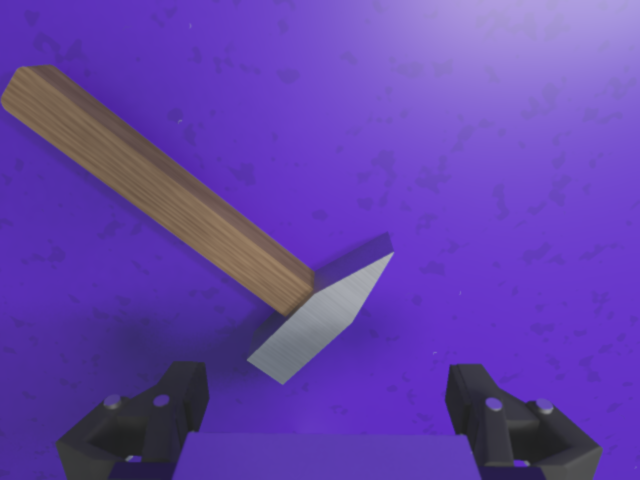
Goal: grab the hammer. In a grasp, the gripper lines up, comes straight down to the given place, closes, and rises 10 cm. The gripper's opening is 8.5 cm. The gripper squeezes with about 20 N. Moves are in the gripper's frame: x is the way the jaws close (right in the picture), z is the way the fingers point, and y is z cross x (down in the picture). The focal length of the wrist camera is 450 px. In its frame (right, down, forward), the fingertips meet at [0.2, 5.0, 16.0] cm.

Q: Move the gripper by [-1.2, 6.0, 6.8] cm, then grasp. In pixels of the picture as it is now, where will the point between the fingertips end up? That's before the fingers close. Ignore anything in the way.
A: [305, 381]

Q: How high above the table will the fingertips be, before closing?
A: 0.9 cm

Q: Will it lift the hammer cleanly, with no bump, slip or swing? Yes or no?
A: No

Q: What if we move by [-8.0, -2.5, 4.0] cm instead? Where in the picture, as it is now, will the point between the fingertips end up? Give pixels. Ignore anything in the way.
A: [136, 266]

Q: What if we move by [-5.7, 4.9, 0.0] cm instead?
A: [184, 476]

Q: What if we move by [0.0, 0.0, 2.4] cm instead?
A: [326, 339]
